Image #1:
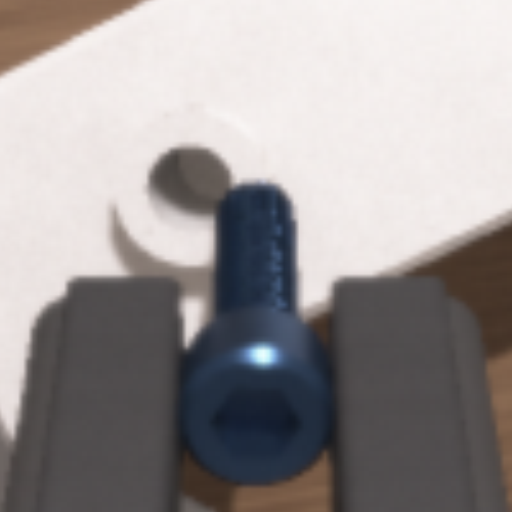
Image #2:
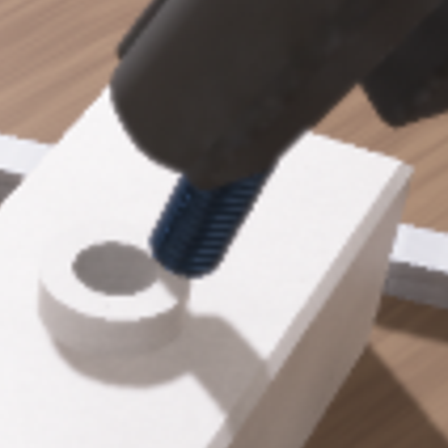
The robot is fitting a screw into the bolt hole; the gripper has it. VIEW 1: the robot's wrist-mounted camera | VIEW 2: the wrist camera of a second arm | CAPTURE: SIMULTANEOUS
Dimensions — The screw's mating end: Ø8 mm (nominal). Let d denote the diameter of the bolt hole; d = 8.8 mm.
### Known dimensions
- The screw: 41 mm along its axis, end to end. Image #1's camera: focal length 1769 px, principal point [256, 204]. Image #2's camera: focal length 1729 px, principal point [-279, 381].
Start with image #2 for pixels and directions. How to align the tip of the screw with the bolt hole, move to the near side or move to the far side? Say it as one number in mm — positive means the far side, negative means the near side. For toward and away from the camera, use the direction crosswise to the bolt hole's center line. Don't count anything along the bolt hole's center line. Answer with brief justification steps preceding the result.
Tip at [184, 251], bolt hole at [115, 268]
Gap along the axis ≈ 1.1 mm
Pushed straight in, it lands at [182, 259]
Its miss has a component of 16.9 px to the far side
Scale that way ≈ 6.24 px/mm
Offset = 16.9 / 6.24 = 2.7 mm
Final answer: -2.7
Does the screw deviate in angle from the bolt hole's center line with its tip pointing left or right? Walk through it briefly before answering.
Tip at [184, 251]
10 mm back along its center line: [219, 185]
If it were straight, that would be at [196, 173]
The difference has a component of 24.5 px right
At about 10.51 px/mm, that's 24.5 / 10.51 = 2.3 mm
Its tail end leans asin(2.3 / 10) = 13° that way, so its tip points left
Final answer: left
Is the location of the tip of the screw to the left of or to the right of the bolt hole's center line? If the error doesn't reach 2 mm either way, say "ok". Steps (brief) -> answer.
Tip at [184, 251], bolt hole at [115, 268]
Gap along the axis ≈ 1.1 mm
Pushed straight in, it lands at [182, 259]
Its miss has a component of 65.5 px right
Scale that way ≈ 9.97 px/mm
Offset = 65.5 / 9.97 = 6.6 mm
Final answer: right
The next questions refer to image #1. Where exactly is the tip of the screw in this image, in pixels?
[256, 215]
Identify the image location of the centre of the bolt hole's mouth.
[190, 188]
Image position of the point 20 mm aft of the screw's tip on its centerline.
[256, 303]
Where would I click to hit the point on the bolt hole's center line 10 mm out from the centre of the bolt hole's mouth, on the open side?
[176, 203]
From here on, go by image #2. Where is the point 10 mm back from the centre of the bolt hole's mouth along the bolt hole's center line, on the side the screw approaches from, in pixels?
[124, 191]
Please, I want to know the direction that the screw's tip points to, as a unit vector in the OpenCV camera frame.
[-0.13, 0.58, 0.80]
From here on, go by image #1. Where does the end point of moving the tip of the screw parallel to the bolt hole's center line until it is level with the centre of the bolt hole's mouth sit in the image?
[257, 214]
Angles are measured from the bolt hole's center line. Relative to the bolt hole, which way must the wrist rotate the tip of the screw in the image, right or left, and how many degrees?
Right, 5 degrees
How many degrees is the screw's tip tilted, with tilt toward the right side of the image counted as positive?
-5°
